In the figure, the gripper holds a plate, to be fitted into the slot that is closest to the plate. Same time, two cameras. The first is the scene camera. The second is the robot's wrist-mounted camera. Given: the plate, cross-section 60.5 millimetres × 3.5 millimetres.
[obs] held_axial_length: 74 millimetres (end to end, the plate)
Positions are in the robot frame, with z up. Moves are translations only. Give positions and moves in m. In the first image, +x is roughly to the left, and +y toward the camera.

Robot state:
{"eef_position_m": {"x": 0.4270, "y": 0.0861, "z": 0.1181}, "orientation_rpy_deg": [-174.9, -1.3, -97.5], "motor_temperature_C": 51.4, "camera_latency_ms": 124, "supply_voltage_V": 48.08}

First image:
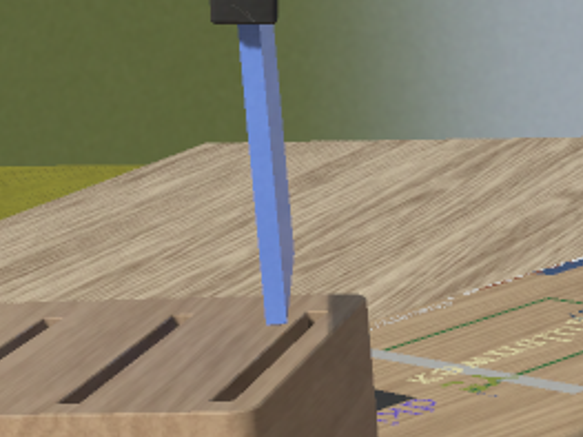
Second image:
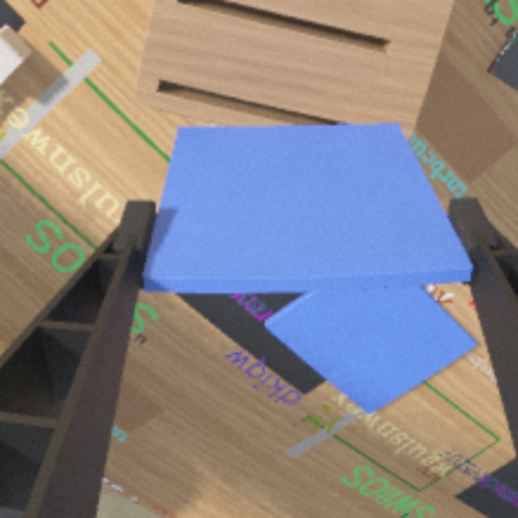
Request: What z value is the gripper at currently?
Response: 0.1181
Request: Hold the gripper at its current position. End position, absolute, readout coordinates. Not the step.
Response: {"x": 0.4270, "y": 0.0861, "z": 0.1181}
